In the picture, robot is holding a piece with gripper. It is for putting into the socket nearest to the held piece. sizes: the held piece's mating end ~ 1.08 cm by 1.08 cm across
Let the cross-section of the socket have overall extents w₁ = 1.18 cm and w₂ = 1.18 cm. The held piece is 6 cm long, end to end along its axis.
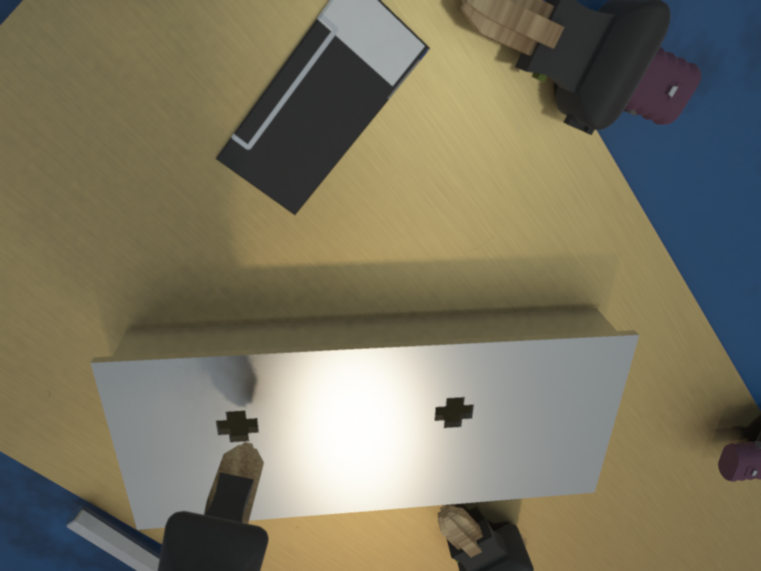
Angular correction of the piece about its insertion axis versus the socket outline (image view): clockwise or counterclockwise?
counterclockwise
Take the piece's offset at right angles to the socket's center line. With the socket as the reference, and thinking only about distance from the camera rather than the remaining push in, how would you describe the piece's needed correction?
Further from the camera
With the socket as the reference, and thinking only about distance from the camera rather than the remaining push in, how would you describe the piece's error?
Closer to the camera than the target
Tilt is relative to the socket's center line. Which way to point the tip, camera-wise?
Toward the camera.
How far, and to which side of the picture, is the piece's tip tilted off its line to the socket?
7.2° to the right
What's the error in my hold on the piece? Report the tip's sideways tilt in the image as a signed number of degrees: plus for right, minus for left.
7.2°
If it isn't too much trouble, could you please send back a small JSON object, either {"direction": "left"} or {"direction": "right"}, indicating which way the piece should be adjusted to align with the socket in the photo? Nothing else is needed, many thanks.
{"direction": "left"}
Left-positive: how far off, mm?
-3.5 mm
